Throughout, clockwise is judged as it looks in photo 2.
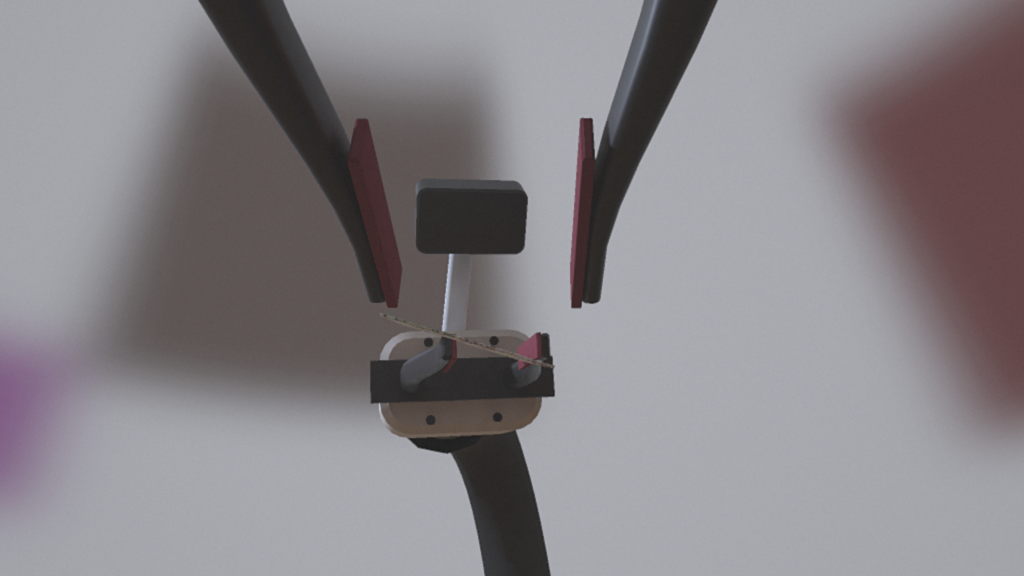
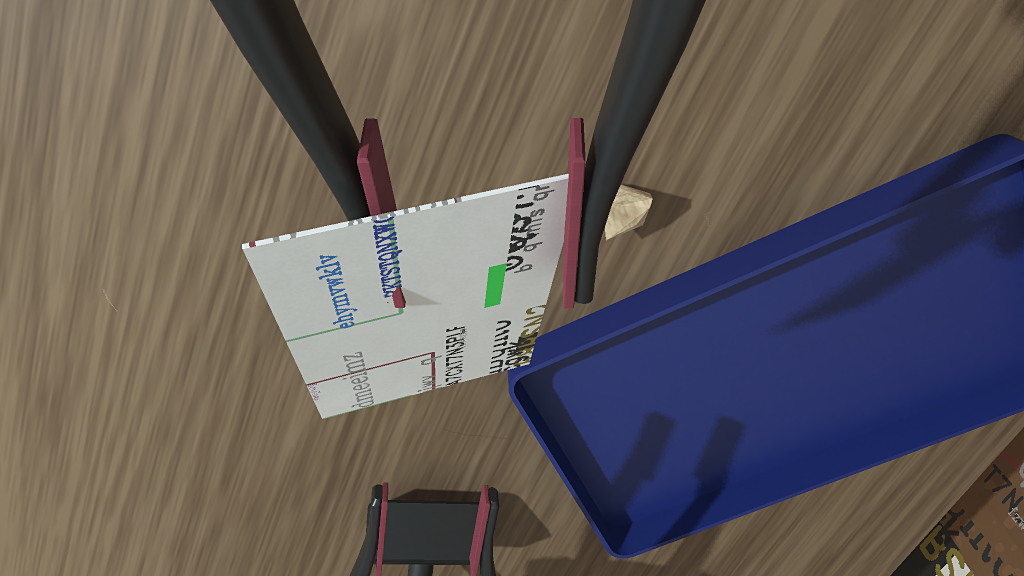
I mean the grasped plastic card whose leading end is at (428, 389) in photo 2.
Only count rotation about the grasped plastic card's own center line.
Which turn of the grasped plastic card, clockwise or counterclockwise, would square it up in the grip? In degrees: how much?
18° clockwise
